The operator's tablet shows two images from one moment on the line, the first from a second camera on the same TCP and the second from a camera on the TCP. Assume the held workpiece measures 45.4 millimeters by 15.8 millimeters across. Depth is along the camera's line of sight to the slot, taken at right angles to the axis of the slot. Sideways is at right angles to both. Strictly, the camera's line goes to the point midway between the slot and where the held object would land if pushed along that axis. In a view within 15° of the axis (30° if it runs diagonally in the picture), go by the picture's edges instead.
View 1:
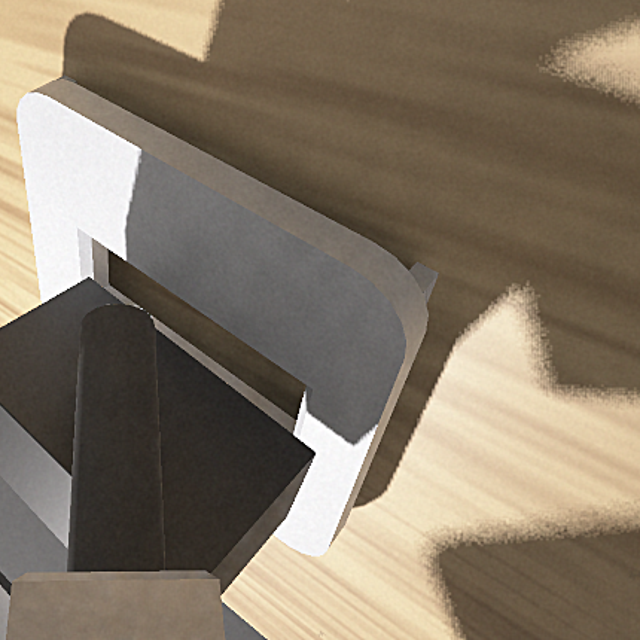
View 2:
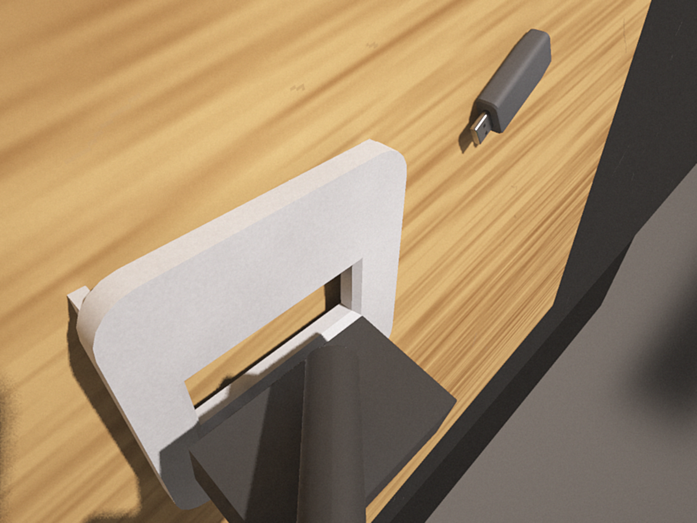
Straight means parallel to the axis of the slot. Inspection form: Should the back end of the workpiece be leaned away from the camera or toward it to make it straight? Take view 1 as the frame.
The back end should be leaned 9° away from the camera.

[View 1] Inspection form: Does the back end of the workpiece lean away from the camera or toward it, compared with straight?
The back end leans 9° toward the camera.

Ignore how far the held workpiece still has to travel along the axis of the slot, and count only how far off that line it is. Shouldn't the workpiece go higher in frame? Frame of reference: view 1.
Yes

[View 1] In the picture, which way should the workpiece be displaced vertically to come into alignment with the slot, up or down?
Up

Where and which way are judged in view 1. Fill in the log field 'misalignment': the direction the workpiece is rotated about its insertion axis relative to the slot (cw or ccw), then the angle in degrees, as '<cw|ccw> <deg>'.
cw 2

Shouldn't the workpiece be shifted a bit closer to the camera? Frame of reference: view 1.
No

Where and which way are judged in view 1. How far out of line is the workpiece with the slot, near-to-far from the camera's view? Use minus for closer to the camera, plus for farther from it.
-4.8 mm

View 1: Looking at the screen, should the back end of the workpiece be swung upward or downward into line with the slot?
downward

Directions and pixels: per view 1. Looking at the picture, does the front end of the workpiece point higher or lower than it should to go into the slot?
lower
